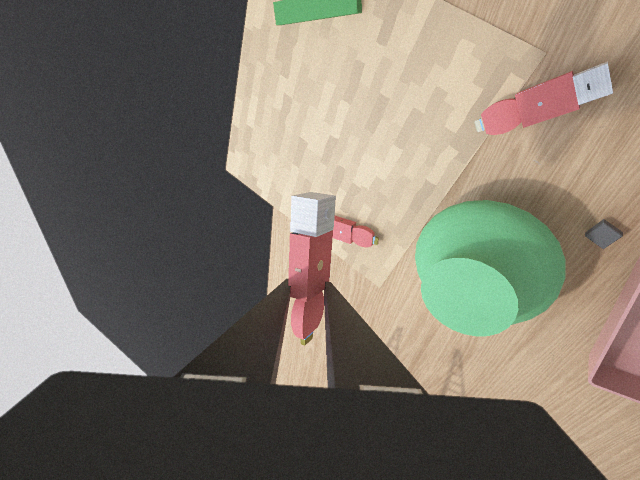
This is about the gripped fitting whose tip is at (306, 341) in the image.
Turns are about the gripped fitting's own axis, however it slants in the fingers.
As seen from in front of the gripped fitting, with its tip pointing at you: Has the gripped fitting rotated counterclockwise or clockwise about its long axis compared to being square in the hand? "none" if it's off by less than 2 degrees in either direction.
Counterclockwise

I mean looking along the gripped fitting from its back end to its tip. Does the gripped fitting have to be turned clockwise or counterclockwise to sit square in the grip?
Counterclockwise
